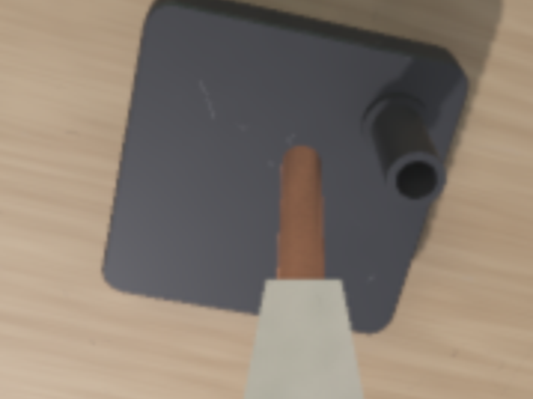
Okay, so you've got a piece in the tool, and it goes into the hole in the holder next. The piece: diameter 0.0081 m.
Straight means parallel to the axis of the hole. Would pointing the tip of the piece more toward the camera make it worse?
Yes

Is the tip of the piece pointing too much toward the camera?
Yes

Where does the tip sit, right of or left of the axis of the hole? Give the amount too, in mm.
Left, 22.6 mm

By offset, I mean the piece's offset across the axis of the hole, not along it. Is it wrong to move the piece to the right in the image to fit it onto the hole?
No

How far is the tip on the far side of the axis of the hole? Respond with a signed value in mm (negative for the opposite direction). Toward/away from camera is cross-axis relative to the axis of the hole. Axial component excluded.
-11.4

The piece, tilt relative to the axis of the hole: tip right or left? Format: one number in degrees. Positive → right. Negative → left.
4

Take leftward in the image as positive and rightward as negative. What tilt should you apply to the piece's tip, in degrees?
4°

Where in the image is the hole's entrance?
(416, 180)

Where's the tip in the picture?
(301, 162)

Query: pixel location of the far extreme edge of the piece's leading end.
(306, 178)

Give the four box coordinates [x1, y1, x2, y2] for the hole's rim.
[395, 160, 437, 199]

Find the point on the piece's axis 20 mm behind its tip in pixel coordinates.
(301, 217)

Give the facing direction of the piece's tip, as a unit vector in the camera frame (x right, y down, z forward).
[0.00, -0.48, 0.88]

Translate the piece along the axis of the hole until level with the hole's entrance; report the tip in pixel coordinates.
(301, 158)

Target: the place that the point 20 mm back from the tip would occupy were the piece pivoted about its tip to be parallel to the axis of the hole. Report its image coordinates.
(306, 207)
